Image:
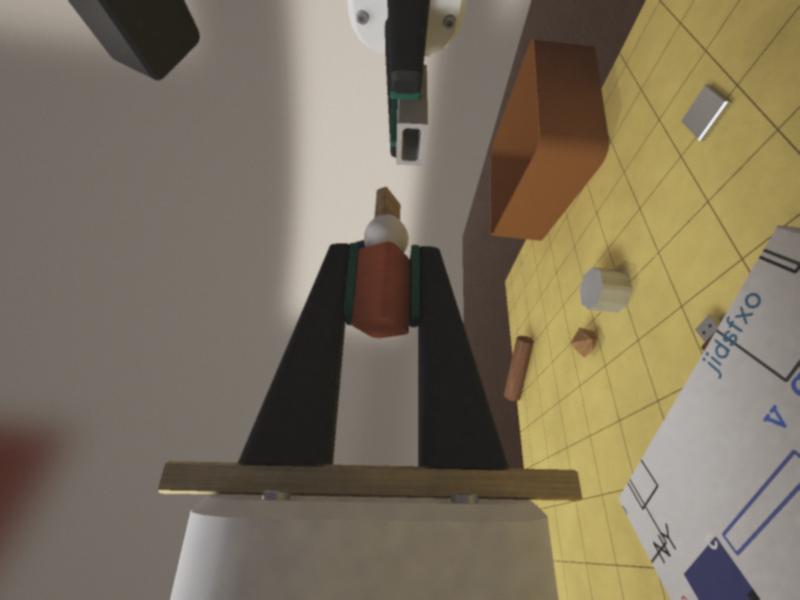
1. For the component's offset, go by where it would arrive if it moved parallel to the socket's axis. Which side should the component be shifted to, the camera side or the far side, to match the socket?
The camera side, 18.2 mm.
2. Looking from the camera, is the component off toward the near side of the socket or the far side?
Far side
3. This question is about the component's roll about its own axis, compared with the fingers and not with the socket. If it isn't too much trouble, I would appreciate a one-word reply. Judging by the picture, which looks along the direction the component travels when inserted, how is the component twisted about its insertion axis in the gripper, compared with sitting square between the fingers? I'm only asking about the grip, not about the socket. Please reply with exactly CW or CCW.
CCW
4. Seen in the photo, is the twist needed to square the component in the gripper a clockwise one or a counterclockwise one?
It's a clockwise twist.
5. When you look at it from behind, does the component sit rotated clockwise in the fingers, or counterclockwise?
counterclockwise
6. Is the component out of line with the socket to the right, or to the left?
left
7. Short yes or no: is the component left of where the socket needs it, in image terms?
Yes
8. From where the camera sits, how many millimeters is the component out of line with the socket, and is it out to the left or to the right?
6.2 mm, to the left
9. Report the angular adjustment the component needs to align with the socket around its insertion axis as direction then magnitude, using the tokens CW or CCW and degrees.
CW 30
